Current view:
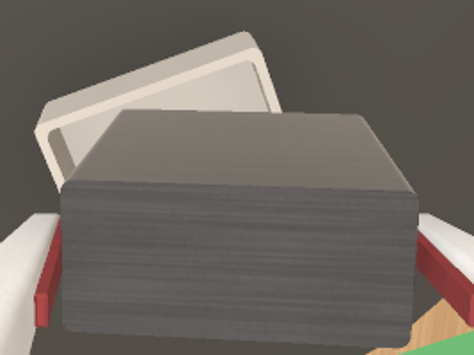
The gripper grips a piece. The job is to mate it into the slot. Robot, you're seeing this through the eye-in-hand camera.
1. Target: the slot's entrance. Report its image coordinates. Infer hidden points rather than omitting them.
[165, 142]
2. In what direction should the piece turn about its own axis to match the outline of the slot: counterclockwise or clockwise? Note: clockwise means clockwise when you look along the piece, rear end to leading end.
counterclockwise
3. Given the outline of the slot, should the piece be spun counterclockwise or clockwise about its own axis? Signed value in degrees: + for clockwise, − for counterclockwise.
-20.4
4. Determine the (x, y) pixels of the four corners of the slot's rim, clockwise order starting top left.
[44, 132], [252, 57], [285, 152], [82, 222]
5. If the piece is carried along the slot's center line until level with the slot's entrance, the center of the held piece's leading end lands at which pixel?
[228, 132]
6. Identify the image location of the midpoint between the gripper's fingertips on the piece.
[230, 224]
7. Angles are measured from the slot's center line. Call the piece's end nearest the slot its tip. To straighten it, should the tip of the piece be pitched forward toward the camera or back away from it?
The tip should be pitched forward toward the camera.
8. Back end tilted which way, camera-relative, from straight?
Toward the camera.
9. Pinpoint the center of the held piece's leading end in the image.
[238, 166]
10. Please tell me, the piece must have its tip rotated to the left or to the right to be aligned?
To the left.
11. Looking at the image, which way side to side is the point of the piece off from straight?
Right
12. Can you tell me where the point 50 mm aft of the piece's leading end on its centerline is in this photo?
[235, 229]
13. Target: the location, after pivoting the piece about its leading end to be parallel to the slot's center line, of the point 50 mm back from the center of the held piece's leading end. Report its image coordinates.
[264, 254]
